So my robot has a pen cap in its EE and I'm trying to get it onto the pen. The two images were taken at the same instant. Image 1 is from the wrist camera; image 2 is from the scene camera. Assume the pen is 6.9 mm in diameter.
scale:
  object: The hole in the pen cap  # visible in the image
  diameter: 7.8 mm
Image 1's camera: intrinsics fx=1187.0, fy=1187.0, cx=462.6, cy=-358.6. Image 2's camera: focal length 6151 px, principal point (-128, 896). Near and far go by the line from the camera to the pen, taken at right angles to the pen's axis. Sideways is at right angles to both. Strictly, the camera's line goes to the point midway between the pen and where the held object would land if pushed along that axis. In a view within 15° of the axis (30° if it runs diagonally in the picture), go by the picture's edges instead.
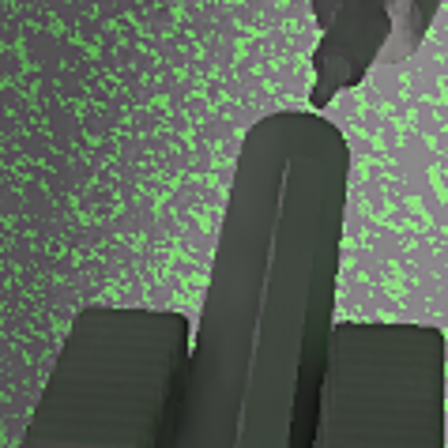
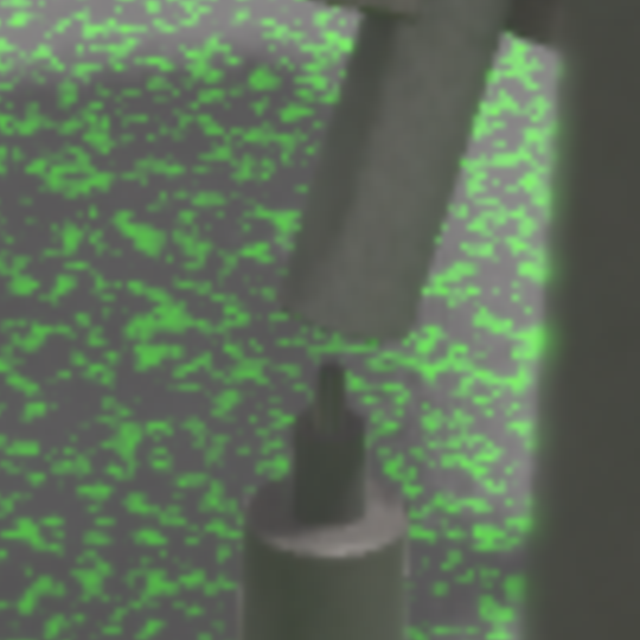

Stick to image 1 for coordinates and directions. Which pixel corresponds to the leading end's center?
(295, 154)
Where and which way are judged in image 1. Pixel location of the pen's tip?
(317, 101)
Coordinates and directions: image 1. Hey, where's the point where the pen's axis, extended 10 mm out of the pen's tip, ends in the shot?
(275, 174)
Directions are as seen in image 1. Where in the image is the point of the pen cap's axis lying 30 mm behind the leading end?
(249, 420)
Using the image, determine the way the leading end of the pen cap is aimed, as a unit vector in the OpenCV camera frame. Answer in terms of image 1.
[-0.01, -0.29, 0.96]
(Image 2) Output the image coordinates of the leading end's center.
(341, 320)
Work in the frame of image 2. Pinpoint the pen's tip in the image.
(331, 367)
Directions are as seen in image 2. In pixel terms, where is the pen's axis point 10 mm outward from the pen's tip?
(335, 258)
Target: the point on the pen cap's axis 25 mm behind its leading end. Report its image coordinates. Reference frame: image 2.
(430, 29)
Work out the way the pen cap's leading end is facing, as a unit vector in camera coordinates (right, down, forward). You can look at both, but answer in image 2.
[-0.26, 0.91, 0.32]
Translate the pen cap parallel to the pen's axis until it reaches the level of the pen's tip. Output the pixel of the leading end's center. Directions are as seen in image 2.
(339, 379)
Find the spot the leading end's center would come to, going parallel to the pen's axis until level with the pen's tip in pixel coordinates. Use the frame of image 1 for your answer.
(317, 116)
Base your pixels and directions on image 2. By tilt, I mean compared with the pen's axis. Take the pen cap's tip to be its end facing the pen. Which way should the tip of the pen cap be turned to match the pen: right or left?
Right
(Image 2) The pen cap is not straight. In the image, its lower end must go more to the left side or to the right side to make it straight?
right
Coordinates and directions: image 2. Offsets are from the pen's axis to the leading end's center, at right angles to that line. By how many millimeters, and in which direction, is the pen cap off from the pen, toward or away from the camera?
2.0 mm toward the camera
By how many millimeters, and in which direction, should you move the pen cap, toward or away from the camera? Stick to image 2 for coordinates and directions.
2.0 mm away from the camera
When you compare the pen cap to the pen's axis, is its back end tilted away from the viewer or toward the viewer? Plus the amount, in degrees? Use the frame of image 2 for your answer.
away, 14°
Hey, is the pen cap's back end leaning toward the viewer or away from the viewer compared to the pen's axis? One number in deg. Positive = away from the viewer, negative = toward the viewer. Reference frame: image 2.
+14
